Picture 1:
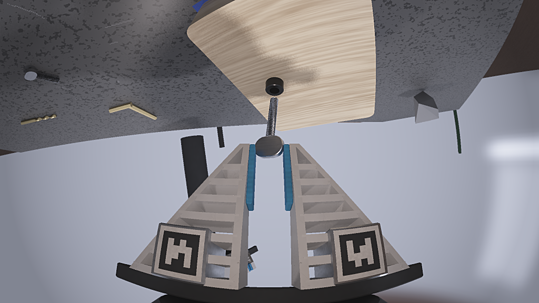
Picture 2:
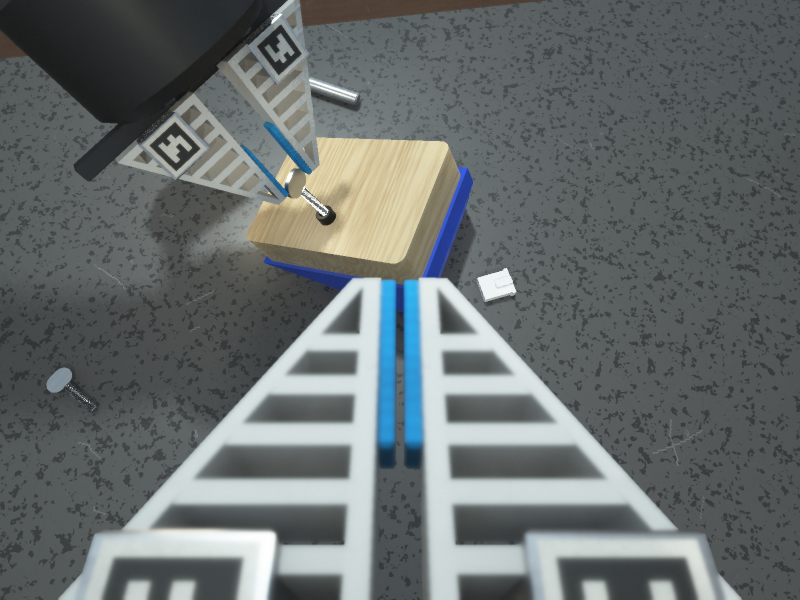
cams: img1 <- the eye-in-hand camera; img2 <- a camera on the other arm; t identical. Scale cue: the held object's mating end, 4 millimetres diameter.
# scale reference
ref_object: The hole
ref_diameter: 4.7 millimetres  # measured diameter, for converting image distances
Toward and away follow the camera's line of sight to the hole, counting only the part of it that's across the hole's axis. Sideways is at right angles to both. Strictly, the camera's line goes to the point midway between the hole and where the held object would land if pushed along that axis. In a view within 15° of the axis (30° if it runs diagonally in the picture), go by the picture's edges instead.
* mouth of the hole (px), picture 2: (323, 212)
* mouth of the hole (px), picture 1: (274, 90)
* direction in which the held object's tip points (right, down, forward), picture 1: [0.10, -0.93, 0.34]
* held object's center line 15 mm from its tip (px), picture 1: (271, 126)
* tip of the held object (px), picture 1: (274, 99)
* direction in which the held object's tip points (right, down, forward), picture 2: [0.40, 0.37, 0.84]
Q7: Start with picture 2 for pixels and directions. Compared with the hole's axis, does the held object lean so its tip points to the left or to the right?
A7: right
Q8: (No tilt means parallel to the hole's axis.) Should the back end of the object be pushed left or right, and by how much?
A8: Right, 4°
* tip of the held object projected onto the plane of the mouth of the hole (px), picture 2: (327, 215)
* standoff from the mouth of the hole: 2.5 mm
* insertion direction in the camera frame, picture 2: [0.36, 0.44, 0.82]
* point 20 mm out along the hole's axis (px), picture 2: (301, 186)
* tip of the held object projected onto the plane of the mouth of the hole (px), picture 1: (274, 95)
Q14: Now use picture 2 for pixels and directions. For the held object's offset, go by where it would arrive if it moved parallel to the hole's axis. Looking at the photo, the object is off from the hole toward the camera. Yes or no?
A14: Yes
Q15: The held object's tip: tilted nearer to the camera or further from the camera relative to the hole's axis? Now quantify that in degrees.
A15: further, 2°
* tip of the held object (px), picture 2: (324, 212)
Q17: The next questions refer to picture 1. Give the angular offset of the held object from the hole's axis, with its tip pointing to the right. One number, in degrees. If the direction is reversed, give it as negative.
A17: 4
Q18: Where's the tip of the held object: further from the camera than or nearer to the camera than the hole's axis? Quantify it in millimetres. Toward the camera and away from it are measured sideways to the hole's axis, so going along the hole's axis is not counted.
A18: further, 3.5 mm
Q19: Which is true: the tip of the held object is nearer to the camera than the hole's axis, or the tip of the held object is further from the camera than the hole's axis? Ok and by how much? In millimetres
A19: further, 3.5 mm
